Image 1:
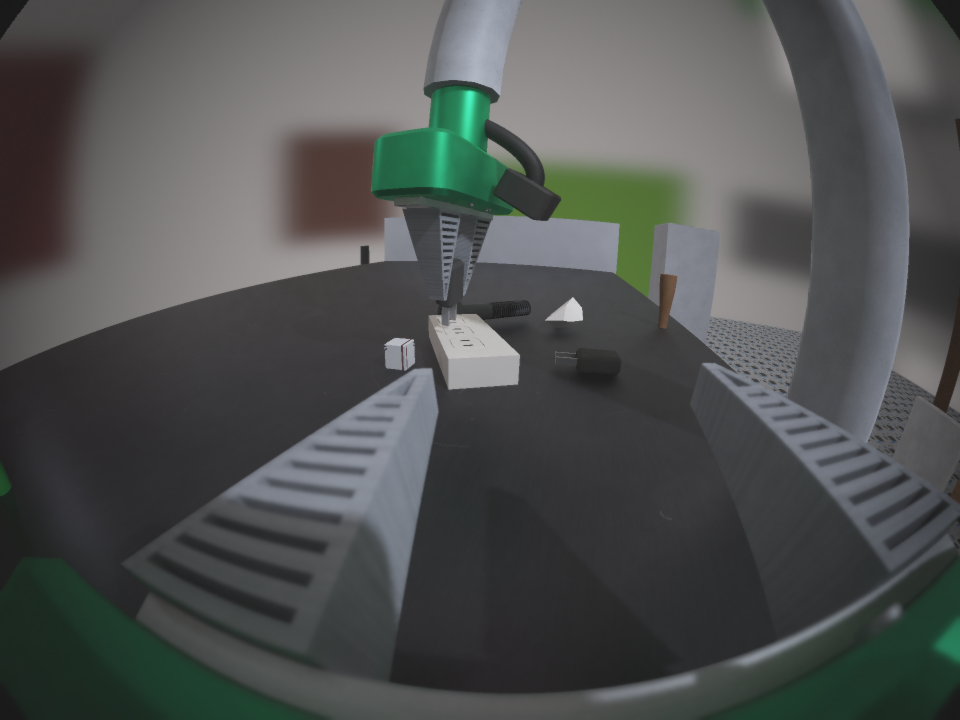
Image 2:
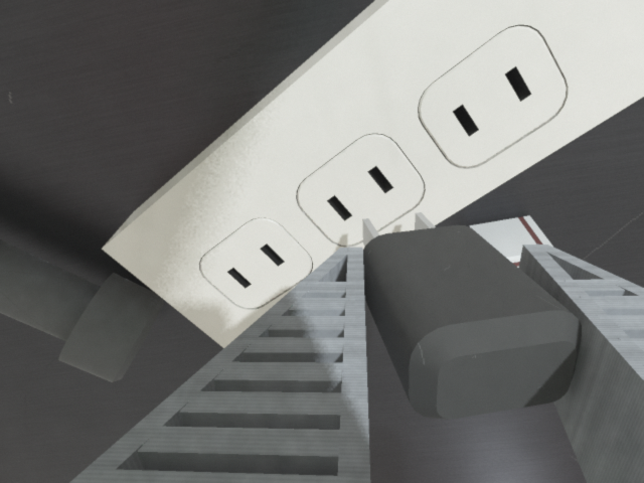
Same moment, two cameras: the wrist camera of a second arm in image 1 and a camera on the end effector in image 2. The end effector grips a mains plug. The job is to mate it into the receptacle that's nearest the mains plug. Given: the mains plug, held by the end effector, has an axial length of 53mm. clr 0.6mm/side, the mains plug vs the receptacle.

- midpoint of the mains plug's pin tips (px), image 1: [448, 322]
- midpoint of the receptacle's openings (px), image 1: [458, 330]

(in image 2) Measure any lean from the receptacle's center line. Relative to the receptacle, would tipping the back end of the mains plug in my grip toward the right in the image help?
No

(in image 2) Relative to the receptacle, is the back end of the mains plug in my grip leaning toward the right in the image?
Yes
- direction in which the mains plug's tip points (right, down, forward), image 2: [-0.14, -0.40, 0.91]

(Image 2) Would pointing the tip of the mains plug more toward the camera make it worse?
No

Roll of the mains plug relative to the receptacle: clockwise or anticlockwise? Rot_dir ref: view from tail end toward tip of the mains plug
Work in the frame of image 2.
clockwise

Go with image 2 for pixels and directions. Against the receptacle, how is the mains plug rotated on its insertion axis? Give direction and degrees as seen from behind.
Clockwise 36°

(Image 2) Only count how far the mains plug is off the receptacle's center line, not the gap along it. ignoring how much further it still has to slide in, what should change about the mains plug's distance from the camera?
make it closer
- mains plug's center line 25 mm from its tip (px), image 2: [429, 277]
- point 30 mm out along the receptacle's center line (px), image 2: [365, 262]
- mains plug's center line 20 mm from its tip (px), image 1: [449, 300]
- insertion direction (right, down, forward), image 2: [0.04, -0.52, 0.86]
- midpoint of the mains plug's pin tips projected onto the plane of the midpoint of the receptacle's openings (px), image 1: [448, 332]
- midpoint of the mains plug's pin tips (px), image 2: [391, 227]
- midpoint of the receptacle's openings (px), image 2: [359, 194]
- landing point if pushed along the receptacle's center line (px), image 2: [388, 211]
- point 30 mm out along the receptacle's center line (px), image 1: [458, 295]

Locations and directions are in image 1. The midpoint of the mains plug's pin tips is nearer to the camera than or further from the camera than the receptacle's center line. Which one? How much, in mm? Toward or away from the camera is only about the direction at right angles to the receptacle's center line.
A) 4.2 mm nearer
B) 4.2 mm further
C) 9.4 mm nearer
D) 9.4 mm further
A

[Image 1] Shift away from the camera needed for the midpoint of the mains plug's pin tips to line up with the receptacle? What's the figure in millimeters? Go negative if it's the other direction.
+4.2
